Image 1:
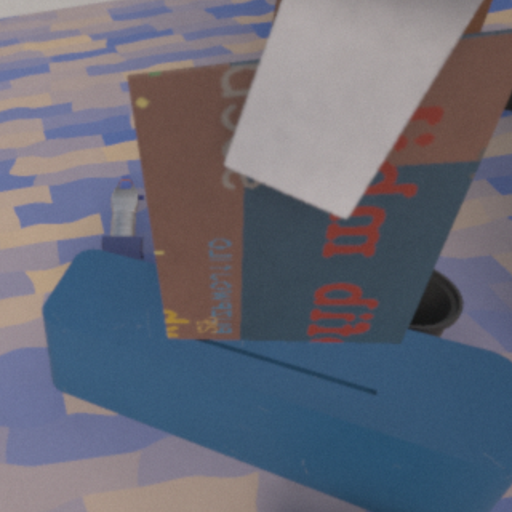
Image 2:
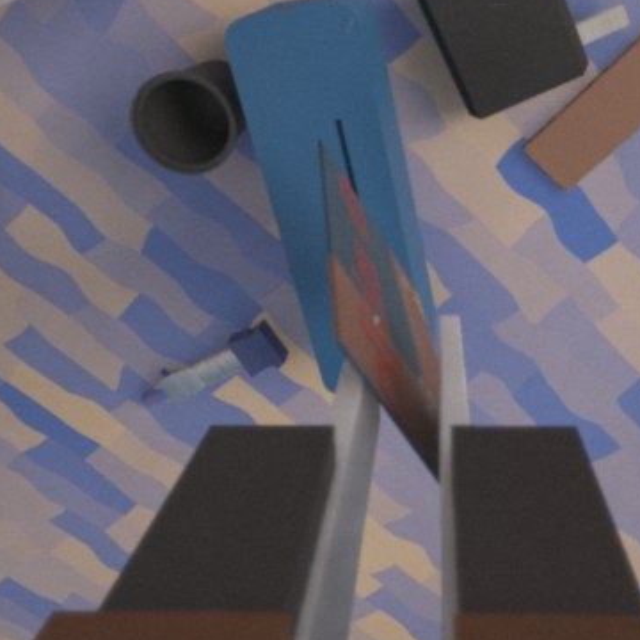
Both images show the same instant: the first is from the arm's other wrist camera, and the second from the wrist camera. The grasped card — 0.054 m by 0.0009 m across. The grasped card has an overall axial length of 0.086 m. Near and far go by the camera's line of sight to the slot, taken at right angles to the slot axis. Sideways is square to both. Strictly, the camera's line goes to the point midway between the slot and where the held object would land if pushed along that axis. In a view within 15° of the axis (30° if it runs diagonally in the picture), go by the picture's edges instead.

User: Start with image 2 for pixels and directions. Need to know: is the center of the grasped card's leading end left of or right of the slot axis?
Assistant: Right
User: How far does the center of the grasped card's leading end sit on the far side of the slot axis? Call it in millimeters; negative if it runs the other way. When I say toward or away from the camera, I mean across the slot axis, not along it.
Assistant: -4.8
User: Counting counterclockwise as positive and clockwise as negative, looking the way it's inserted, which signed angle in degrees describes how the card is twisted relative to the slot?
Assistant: 17°
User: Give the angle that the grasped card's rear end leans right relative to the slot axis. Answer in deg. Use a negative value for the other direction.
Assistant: 12
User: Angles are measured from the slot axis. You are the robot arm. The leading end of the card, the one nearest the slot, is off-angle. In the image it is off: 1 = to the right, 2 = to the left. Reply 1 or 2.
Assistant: 2
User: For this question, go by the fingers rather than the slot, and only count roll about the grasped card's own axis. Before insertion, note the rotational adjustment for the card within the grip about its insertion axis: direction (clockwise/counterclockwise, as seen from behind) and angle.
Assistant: Clockwise, 26°
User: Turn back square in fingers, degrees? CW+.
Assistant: +26°
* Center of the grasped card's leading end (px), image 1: (277, 339)
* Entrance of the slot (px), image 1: (264, 358)
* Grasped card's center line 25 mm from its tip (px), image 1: (284, 284)
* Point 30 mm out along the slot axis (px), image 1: (282, 283)
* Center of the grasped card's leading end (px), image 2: (370, 222)
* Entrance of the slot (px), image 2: (358, 208)
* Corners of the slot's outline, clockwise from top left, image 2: (335, 122), (341, 121), (379, 285), (374, 286)
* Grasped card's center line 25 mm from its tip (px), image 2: (381, 267)
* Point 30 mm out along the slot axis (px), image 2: (342, 255)
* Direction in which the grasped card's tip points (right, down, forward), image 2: [-0.17, -0.39, 0.90]
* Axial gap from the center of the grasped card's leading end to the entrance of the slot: 16.2 mm
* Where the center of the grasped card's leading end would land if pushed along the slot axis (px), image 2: (377, 198)
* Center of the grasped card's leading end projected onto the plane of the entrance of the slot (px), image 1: (268, 378)
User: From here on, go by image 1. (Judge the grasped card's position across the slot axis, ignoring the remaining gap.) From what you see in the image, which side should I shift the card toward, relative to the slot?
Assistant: The left
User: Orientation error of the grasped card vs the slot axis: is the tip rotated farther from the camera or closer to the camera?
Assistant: Farther
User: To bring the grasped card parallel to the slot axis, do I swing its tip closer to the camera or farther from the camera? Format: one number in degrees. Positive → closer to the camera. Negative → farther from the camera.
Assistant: 12
